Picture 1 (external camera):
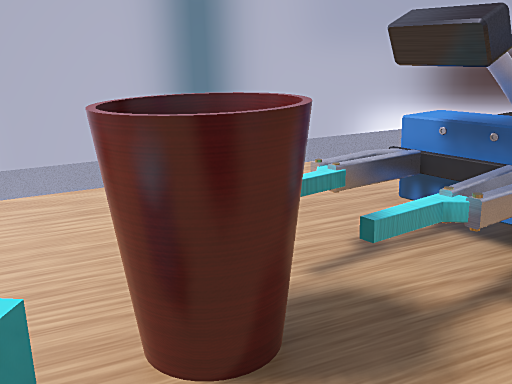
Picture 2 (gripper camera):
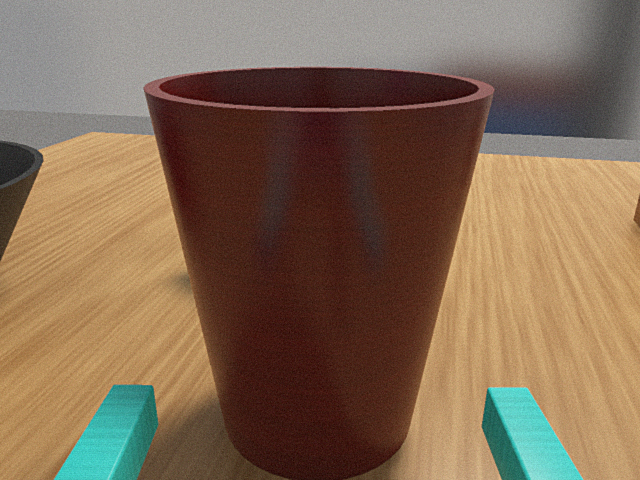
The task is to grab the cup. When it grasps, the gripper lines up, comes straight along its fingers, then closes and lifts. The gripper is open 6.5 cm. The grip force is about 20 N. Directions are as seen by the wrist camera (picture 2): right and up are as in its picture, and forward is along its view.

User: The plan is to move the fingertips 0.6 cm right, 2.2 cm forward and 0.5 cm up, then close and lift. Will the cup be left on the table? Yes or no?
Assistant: Yes
